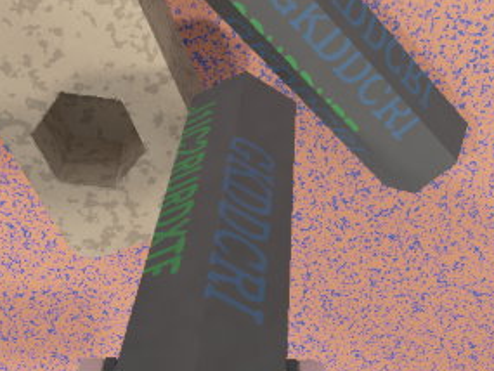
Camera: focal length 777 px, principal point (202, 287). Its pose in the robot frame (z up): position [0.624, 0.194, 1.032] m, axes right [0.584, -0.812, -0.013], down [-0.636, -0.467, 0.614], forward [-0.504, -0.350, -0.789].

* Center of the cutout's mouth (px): (88, 143)
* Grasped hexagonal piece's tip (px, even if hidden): (243, 124)
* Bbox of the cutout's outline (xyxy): [34, 93, 143, 188]
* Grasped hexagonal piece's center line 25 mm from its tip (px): (236, 169)
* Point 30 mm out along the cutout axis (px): (73, 198)
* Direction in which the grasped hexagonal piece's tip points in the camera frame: [0.11, -0.61, 0.79]
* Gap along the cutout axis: 3.7 mm
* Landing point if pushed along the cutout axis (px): (243, 118)
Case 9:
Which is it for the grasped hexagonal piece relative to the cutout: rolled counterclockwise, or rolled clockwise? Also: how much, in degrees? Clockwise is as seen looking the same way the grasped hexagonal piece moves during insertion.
23° clockwise
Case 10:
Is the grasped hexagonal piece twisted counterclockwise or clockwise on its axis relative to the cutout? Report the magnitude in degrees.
23° clockwise
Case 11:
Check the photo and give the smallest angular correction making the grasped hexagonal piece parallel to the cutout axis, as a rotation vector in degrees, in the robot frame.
[5, 3, 0]
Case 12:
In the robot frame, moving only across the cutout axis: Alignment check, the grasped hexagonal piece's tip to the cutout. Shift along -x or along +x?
-x
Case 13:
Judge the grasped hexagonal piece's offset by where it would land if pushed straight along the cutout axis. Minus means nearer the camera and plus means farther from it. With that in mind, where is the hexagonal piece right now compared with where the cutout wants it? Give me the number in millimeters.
-13.5 mm
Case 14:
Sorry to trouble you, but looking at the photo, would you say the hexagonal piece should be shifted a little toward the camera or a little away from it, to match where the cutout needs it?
away
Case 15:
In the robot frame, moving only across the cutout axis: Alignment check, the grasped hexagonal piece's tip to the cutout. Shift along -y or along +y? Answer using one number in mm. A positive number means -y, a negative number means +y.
-30.8
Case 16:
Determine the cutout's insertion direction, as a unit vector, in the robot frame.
[0.00, 0.00, -1.00]
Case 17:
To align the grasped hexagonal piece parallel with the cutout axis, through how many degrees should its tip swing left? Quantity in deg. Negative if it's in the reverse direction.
+6
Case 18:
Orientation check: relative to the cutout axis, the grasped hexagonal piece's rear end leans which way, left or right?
Left
